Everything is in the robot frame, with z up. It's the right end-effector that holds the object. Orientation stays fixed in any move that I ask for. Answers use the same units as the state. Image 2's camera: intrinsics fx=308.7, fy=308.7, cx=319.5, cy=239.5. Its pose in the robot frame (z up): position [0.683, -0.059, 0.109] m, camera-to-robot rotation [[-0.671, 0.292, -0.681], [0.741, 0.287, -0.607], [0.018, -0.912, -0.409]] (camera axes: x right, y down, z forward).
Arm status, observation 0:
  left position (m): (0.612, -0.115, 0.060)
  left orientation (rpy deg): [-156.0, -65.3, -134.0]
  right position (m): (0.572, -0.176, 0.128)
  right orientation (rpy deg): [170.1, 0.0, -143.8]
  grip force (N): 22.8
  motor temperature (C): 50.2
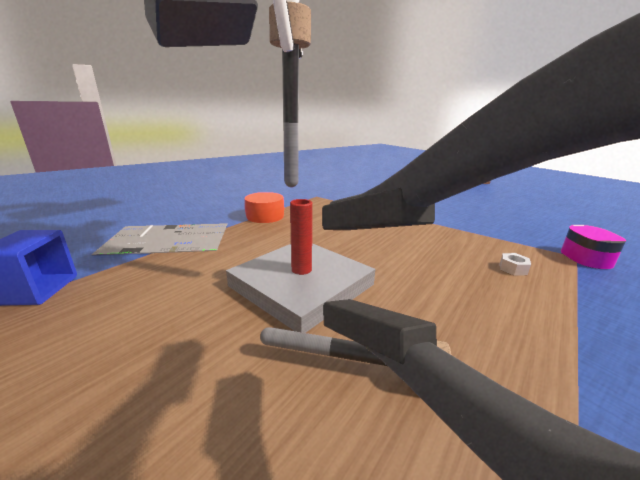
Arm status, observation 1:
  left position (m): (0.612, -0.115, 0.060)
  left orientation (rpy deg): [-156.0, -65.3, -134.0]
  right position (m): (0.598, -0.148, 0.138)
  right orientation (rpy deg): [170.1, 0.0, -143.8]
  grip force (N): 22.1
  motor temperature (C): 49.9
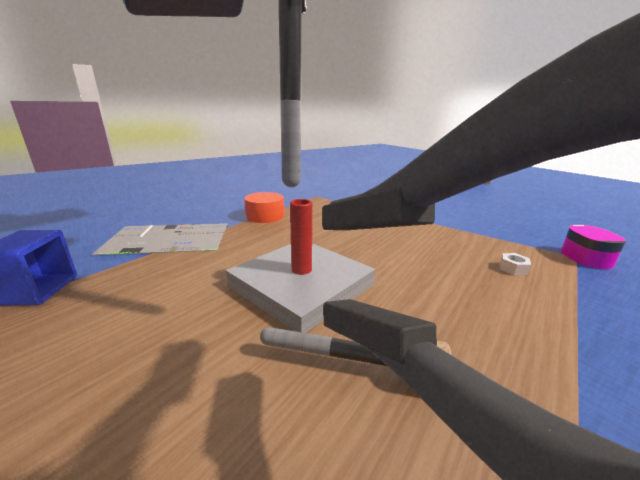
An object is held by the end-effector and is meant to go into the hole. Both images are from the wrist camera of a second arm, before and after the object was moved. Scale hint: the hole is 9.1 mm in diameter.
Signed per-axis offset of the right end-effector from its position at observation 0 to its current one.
(0.026, 0.028, 0.010)
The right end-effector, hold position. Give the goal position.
(0.598, -0.148, 0.138)
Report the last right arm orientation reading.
[170.1, 0.0, -143.8]
